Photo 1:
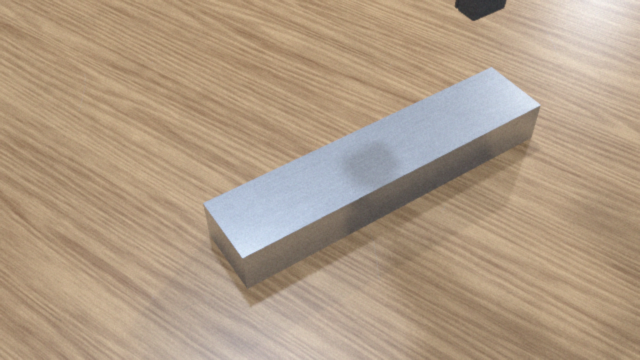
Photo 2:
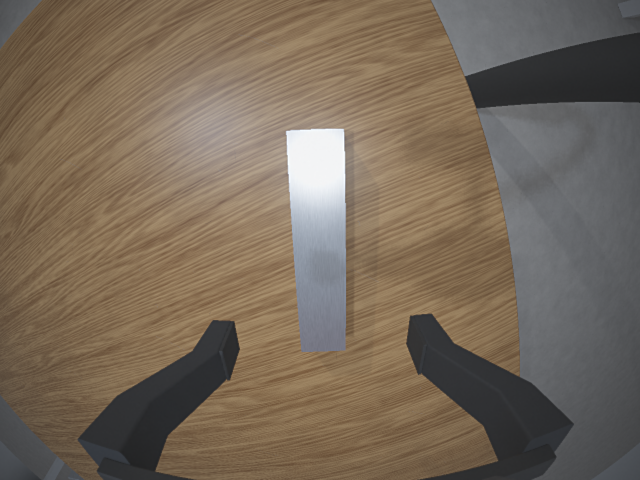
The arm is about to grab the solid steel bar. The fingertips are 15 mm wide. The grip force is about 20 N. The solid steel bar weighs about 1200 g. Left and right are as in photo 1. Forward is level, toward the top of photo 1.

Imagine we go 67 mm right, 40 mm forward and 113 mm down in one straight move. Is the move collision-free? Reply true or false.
true
